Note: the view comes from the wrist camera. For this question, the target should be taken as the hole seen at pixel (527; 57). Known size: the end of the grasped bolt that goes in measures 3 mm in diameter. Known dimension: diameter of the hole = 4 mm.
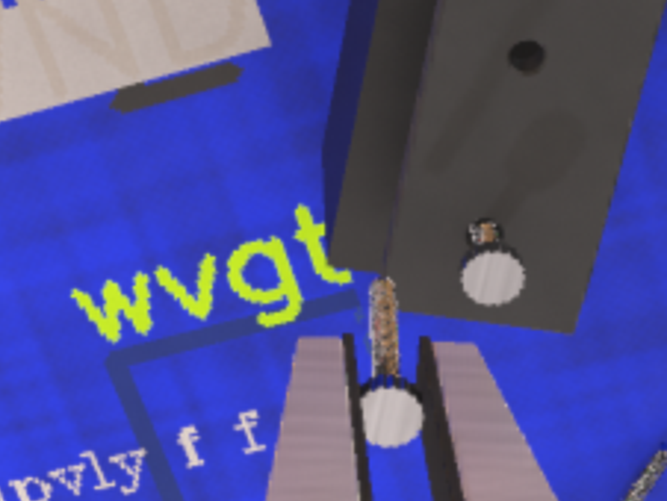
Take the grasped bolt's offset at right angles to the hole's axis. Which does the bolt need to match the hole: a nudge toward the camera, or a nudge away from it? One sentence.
It needs a nudge toward the camera.
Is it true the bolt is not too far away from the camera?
No
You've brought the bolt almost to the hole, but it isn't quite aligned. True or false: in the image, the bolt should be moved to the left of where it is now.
False
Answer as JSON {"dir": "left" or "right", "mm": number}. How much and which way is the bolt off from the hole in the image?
{"dir": "left", "mm": 20.6}
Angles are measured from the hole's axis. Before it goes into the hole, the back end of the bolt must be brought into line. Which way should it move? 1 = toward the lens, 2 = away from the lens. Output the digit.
2
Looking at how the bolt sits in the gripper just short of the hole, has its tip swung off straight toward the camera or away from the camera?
Its tip has swung 3° away from the camera.
